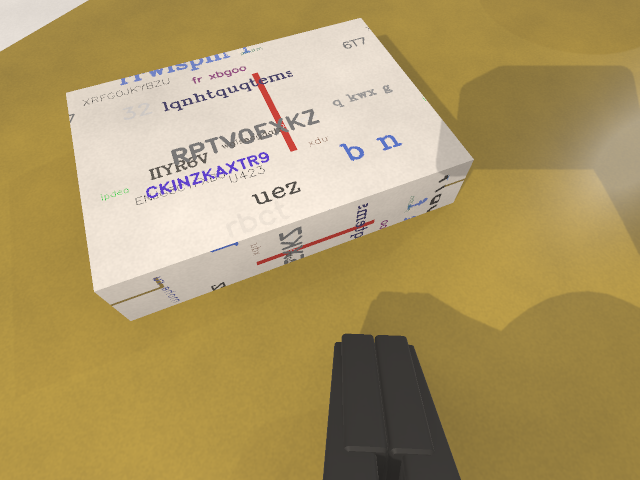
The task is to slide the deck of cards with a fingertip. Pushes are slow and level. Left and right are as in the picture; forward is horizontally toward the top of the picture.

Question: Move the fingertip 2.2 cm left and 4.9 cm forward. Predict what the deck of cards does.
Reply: It slides along with almost no turn.

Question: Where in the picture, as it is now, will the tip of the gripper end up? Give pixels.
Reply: [283, 191]

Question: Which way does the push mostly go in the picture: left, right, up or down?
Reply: up

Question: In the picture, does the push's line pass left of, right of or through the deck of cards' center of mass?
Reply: Through it

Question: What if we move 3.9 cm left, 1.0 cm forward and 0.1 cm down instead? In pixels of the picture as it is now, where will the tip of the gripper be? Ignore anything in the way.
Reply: [204, 326]

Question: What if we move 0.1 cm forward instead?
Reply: [368, 361]

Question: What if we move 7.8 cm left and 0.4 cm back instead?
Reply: [14, 388]
